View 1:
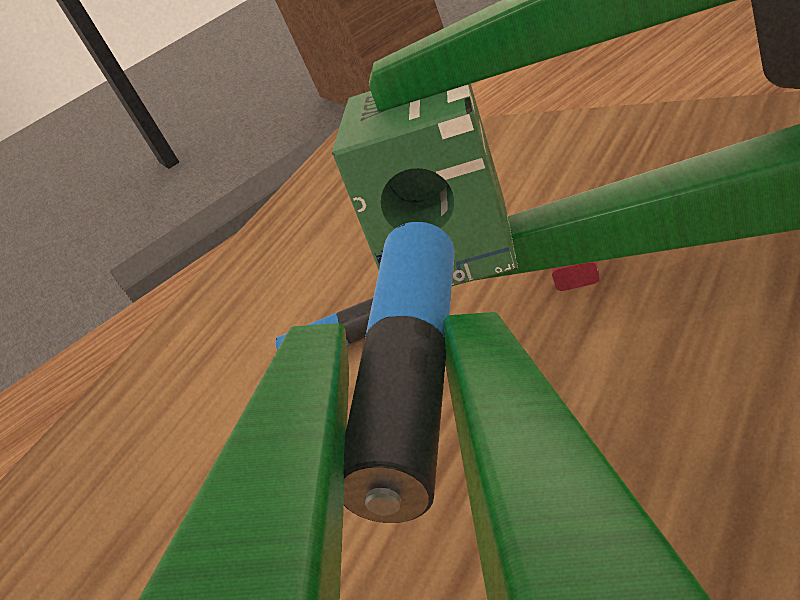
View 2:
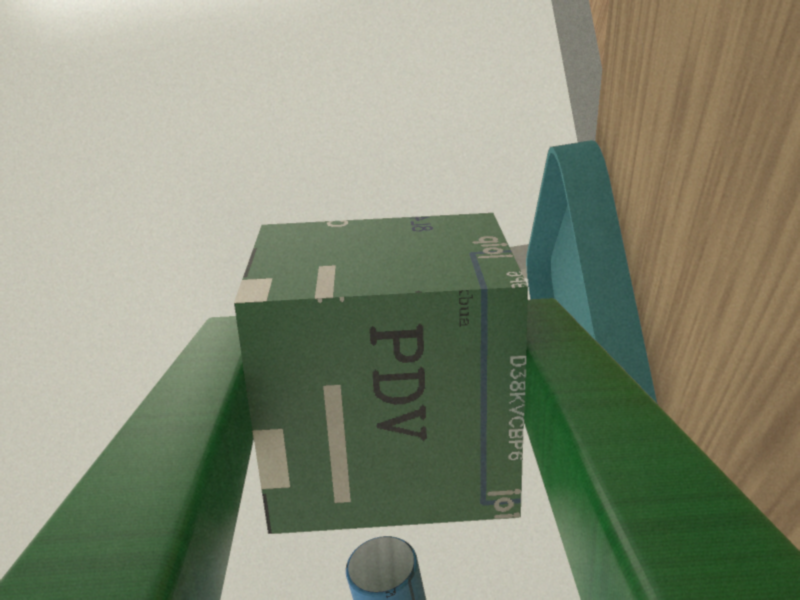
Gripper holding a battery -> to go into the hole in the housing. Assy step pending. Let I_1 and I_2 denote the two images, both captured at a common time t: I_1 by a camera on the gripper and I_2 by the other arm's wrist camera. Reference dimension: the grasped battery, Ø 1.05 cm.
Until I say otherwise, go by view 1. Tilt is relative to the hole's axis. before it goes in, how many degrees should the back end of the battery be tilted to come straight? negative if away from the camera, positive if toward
+9°

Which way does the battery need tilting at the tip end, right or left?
Left

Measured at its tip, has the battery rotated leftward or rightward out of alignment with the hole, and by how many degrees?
Rightward, 4°
